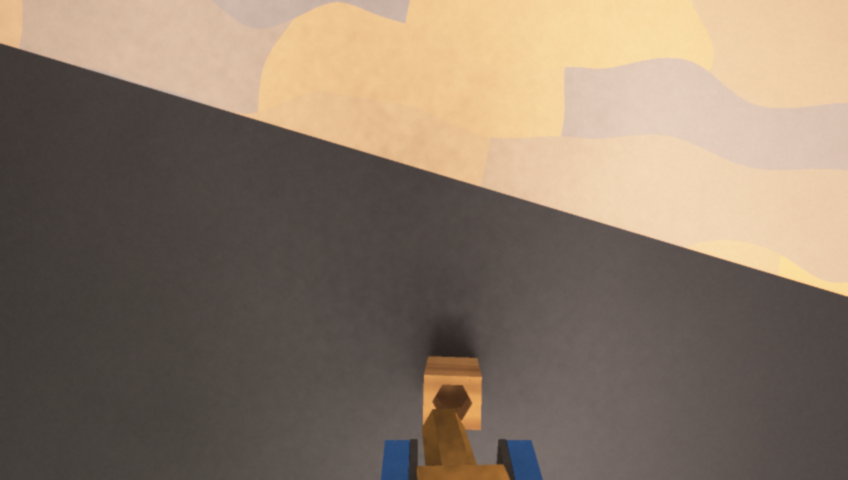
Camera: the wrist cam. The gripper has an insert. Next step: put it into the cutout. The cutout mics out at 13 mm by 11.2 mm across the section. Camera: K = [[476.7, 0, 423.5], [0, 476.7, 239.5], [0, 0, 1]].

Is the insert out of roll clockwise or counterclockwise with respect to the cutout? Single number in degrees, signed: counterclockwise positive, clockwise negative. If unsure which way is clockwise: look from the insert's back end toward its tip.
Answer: +1
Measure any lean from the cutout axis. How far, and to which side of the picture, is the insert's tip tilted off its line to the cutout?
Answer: 6° to the left
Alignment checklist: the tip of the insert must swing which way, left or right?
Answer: right
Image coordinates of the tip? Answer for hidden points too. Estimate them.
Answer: [443, 426]
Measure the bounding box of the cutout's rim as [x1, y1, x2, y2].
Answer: [433, 384, 471, 420]
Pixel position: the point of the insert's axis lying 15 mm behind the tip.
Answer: [448, 450]
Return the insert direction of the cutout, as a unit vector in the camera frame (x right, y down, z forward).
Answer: [0.06, 0.02, 1.00]
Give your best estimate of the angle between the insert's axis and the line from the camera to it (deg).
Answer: 22
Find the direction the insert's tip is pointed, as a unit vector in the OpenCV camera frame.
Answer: [-0.04, 0.00, 1.00]
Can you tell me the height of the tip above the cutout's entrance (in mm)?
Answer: 21.6
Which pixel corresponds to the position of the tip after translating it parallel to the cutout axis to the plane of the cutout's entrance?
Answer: [444, 402]
